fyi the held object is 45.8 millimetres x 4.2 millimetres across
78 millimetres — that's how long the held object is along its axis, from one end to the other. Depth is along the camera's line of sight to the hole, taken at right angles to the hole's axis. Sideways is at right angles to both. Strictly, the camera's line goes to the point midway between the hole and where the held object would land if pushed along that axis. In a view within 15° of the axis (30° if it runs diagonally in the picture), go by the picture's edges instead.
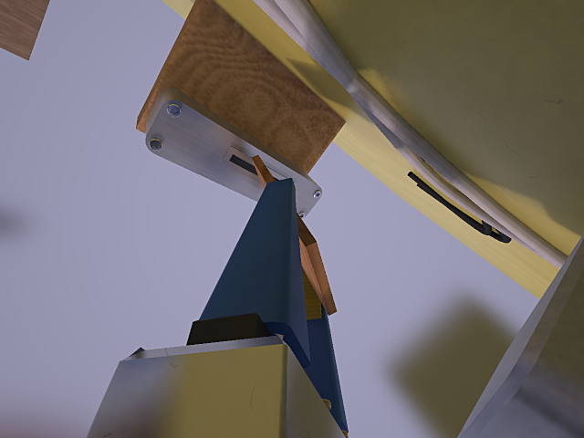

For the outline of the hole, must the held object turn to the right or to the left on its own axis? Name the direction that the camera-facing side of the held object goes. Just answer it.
Left
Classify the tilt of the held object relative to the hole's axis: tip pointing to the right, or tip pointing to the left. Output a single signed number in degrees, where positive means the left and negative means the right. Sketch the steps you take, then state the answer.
Tip at (267, 189)
50 mm back along its center line: (297, 240)
If it were straight, that would be at (301, 239)
The difference has a component of 3.3 px to the left
At about 2.16 px/mm, that's 3.3 / 2.16 = 1.5 mm
Its tail end leans asin(1.5 / 50) = 2° that way, so its tip points to the right
Answer: -2
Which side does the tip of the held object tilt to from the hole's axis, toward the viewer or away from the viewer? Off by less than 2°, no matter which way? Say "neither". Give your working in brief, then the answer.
If it were straight, the held object would be seen about 34° from end-on
It's seen about 33° from end-on
Its tail end leans 34 - 33 = 1° toward the viewer, so its tip points away from the viewer
Answer: neither
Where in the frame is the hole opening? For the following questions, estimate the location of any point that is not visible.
(261, 174)
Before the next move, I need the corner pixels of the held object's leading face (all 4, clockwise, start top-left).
(251, 157), (258, 154), (281, 215), (275, 218)
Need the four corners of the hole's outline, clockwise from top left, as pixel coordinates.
(233, 154), (289, 185), (285, 190), (229, 160)
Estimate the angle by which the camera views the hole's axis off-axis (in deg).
30°
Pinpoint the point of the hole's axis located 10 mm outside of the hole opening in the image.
(266, 180)
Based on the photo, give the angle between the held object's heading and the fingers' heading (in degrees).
21°
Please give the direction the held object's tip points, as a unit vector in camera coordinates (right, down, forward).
[-0.34, -0.55, 0.76]
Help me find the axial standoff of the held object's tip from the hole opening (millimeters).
18.4 mm
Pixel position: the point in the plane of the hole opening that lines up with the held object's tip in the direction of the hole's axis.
(258, 176)
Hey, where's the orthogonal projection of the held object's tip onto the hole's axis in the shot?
(270, 187)
